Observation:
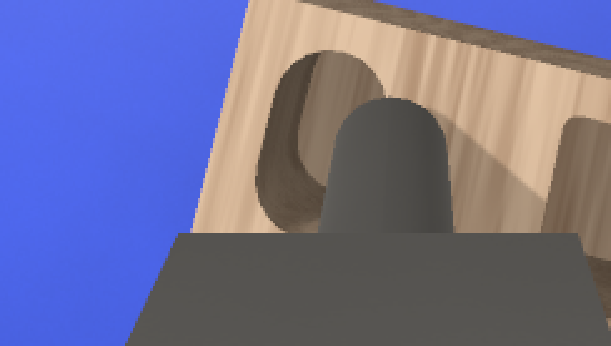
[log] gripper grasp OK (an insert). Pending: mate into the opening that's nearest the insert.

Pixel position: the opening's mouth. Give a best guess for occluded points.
[321, 144]
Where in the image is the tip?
[390, 189]
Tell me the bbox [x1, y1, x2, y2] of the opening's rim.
[255, 50, 387, 239]
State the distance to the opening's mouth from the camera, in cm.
21.4 cm
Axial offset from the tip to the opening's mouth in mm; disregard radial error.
Hard to tell when looking along the axis: roughly 0 to 13 mm. A side view would settle it.
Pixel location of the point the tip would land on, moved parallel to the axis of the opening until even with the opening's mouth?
[392, 185]
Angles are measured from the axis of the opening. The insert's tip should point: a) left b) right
b
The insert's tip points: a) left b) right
a
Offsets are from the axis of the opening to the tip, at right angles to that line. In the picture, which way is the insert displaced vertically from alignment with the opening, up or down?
Down
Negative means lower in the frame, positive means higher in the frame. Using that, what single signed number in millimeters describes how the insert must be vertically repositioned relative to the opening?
+6 mm
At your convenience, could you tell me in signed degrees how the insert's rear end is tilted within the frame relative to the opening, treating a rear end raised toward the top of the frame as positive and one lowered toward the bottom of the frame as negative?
-9°
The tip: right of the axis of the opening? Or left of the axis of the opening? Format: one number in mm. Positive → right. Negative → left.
11
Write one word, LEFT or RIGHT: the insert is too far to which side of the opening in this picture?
RIGHT
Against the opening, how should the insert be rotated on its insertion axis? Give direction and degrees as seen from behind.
Clockwise 13°
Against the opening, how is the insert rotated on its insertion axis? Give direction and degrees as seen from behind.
Anticlockwise 13°
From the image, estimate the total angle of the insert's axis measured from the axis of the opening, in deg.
10
